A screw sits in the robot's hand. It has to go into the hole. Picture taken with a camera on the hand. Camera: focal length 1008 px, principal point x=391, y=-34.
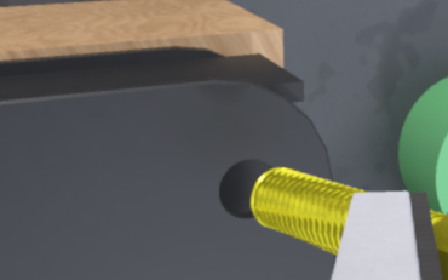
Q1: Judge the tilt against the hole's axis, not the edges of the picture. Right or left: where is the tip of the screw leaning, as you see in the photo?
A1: left

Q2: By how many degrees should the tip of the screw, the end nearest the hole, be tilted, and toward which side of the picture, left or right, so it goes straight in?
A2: 13° to the right

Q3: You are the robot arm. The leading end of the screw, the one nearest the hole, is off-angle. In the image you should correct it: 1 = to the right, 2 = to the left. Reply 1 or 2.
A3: 1

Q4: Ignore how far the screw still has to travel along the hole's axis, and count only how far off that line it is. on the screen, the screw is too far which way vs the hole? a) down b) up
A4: b

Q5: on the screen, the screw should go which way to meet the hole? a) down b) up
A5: a

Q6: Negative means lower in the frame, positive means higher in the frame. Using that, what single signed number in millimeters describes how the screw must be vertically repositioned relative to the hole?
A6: -3 mm

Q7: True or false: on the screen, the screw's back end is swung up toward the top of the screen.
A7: True

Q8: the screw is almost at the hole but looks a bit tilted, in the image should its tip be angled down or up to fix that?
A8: its tip should be angled up.
